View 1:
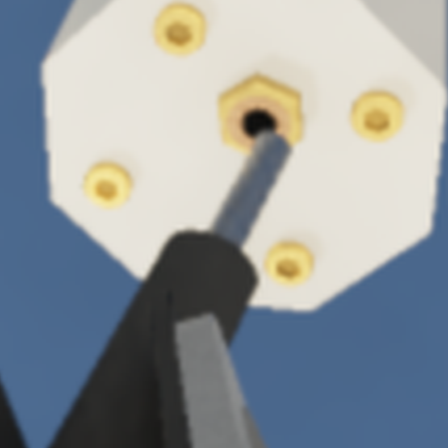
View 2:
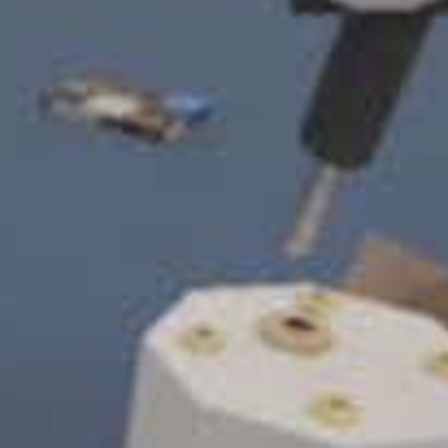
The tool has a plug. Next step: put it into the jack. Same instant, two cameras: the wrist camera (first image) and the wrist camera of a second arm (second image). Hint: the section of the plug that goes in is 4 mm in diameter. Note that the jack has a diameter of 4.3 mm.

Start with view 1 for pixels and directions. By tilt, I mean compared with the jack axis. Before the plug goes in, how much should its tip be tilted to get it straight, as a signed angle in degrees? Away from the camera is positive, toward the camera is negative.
+15°
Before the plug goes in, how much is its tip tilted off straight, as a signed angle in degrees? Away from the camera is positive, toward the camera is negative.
-15°
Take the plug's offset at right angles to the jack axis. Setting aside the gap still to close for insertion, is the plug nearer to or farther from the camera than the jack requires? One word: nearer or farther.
nearer
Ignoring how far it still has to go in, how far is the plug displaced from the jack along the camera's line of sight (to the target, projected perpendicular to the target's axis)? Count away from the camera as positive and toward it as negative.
-4 mm
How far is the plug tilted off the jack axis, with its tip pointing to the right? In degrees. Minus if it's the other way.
12
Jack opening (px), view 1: (259, 124)
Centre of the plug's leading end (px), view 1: (276, 142)
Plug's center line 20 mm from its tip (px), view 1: (202, 281)
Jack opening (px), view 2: (298, 325)
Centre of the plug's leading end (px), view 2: (292, 249)
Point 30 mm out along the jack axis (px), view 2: (341, 109)
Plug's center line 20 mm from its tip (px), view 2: (341, 131)
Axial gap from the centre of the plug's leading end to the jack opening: 9 mm
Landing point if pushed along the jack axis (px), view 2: (280, 311)
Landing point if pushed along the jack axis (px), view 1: (284, 99)
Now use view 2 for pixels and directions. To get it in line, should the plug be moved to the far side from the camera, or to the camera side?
To the camera side, 3 mm.
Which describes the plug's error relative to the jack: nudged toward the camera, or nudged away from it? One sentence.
It's nudged away from the camera.
